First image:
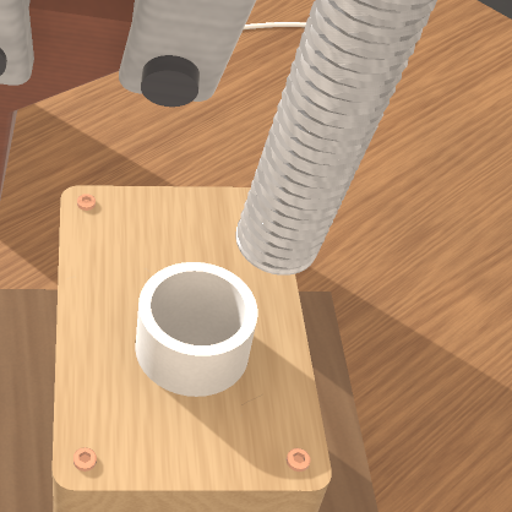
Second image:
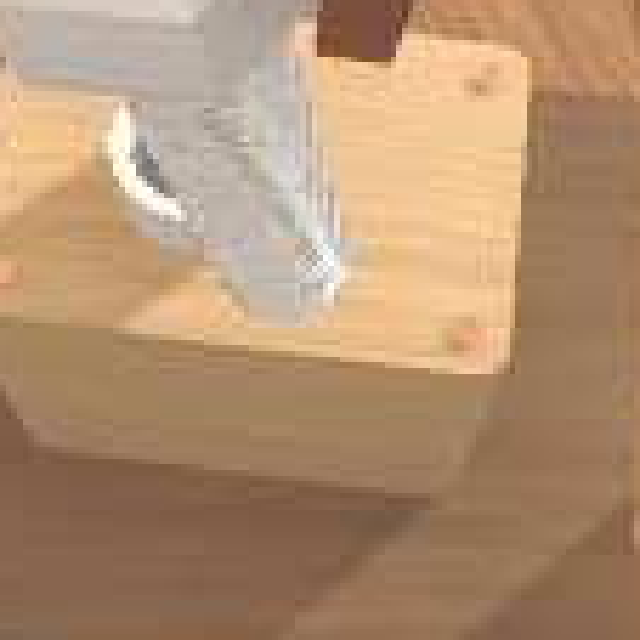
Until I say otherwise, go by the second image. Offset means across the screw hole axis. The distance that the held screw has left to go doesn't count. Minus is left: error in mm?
9.9 mm
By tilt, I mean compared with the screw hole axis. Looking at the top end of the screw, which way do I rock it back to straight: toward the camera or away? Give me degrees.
Away from the camera, 3°
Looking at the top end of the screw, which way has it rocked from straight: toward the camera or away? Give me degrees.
Toward the camera, 3°
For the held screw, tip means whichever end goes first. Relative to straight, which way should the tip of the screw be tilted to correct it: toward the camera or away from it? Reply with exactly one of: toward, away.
toward
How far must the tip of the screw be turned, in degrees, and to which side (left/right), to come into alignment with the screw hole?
7 degrees, left
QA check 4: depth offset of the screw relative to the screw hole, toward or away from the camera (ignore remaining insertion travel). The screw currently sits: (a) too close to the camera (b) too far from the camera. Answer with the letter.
a
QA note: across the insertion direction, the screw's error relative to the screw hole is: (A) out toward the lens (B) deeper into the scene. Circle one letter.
A
